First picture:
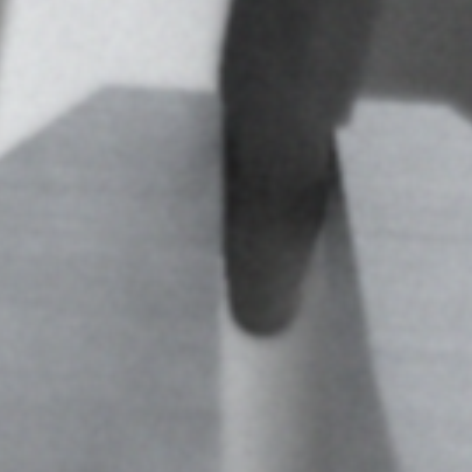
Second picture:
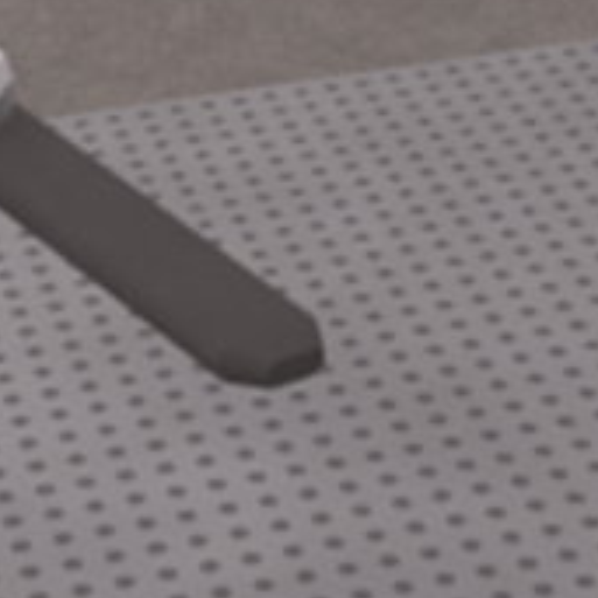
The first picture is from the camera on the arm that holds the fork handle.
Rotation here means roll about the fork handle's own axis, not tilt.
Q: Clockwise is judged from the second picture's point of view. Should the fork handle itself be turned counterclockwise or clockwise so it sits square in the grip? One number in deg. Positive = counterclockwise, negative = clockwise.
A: 8
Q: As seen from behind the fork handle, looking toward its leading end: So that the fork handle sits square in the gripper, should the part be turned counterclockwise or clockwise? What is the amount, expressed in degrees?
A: Clockwise, 8 deg
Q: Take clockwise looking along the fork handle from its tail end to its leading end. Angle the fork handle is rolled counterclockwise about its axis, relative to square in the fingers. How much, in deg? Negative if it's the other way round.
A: 8
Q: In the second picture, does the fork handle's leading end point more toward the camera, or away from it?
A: Toward
